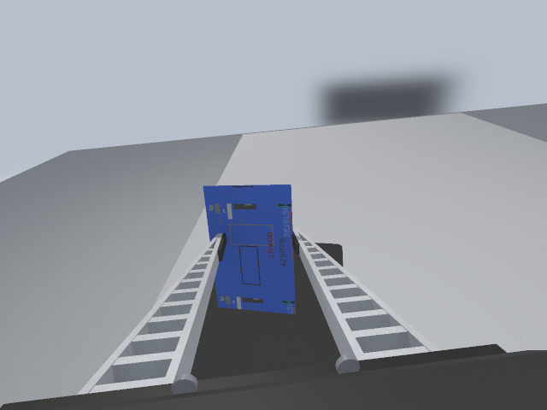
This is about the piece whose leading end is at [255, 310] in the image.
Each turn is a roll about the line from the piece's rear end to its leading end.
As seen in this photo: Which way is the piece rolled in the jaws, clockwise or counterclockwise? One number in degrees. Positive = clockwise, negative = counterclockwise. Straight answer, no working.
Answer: 17

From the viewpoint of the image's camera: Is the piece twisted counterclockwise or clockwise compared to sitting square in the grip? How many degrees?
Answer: 17° clockwise

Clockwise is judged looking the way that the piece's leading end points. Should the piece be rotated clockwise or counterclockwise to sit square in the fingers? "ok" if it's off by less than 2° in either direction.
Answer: counterclockwise

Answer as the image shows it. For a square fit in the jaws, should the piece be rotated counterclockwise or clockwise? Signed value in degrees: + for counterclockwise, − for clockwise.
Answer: 17
